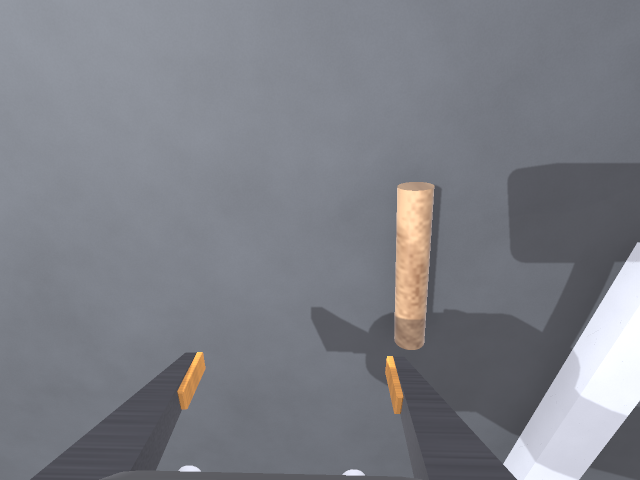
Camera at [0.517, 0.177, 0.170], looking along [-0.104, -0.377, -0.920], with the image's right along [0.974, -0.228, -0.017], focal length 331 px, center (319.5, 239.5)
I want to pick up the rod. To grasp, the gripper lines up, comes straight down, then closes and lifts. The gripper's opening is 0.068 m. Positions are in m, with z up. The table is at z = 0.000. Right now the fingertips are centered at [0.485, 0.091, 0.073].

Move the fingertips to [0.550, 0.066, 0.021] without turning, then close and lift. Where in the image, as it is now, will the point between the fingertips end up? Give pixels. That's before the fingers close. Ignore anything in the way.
[433, 306]

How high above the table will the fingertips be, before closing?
0.021 m

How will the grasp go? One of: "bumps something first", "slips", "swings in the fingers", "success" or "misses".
misses

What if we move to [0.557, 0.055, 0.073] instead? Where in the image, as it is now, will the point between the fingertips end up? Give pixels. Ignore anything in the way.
[493, 401]

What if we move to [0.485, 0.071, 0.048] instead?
[310, 353]
